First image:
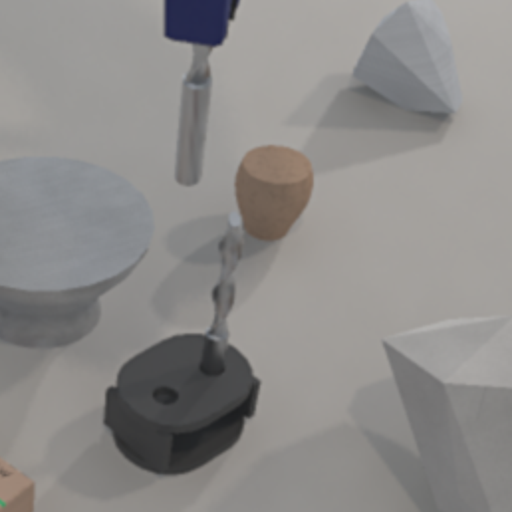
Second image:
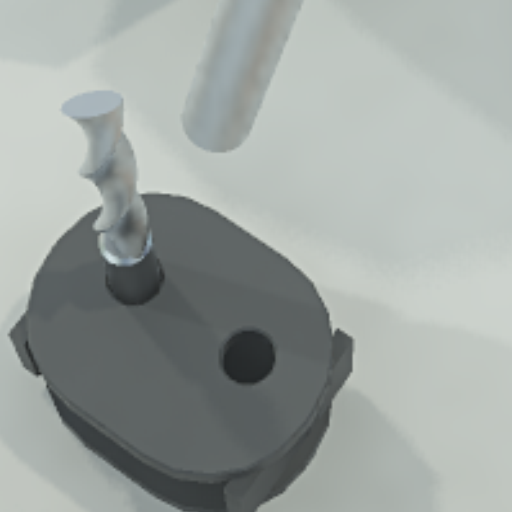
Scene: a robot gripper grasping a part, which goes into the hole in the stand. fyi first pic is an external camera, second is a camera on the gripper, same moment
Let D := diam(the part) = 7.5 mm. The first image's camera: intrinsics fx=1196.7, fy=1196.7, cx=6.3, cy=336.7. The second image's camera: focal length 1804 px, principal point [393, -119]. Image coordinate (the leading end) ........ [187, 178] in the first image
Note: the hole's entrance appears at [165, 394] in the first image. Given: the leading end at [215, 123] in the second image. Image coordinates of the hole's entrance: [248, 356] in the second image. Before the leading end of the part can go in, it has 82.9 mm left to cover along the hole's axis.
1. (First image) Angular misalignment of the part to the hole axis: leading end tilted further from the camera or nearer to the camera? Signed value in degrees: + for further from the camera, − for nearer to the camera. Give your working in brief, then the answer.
Leading end at [187, 178]
30 mm back along its center line: [195, 95]
If it were straight, that would be at [199, 81]
The difference has a component of 12.3 px nearer to the camera
At about 2.02 px/mm, that's 12.3 / 2.02 = 6.1 mm
Its tail end leans asin(6.1 / 30) = 12° that way, so its leading end points further from the camera
Final answer: 12
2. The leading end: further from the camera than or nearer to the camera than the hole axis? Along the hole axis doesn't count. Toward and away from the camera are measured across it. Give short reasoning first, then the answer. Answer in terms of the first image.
The first image: leading end at [187, 178], hole at [165, 394]
The second image: leading end at [215, 123], hole at [248, 356]
Let g be the gap along the axis, d the offset away from the first image's camera, and s the offset to the right in the first image
s ≈ -0.9 mm
In the first image it looks 59.5 mm out along the axis: 0.71 g + 0.7 d = 59.5
In the second image it looks -0.8 mm across the axis (right is positive): -1.0 d = -0.8
Solving: g = 83.0 mm, d = 0.8 mm
Final answer: Further
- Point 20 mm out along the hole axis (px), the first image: [170, 349]
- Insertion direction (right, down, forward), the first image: [0.01, 0.74, 0.67]
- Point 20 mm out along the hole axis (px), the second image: [243, 310]
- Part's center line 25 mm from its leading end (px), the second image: [256, 11]
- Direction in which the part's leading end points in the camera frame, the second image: [-0.24, 0.53, 0.81]
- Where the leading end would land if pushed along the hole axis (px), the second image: [243, 363]
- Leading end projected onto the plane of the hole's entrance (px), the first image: [162, 392]
